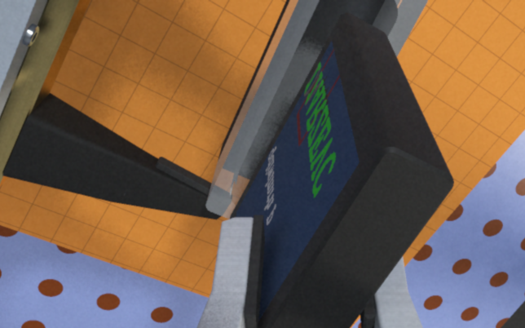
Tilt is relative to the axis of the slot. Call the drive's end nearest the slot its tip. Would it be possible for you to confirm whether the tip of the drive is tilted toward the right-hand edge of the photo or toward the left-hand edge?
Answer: It is tilted toward the left-hand edge.

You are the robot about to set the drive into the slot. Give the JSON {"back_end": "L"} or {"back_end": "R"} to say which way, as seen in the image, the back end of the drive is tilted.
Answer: {"back_end": "R"}

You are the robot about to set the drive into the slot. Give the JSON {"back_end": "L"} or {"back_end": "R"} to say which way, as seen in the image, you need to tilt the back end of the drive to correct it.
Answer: {"back_end": "L"}

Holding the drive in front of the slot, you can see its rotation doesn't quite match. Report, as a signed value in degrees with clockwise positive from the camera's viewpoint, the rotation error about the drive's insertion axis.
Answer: +3 degrees

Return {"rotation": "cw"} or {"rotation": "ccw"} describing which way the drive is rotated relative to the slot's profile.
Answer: {"rotation": "cw"}

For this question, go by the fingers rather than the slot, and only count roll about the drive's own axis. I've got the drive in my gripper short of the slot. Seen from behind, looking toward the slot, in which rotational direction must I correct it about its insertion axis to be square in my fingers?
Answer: Counter-clockwise

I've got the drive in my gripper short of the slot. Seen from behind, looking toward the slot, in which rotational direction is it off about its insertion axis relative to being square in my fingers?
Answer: Clockwise

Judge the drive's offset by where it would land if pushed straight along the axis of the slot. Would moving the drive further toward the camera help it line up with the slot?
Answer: Yes

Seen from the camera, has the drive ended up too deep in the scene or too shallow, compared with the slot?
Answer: Too deep

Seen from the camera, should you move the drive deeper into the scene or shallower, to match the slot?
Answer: Shallower

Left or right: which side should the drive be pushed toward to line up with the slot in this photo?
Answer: right

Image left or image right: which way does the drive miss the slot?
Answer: Image left

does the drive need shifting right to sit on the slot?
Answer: yes
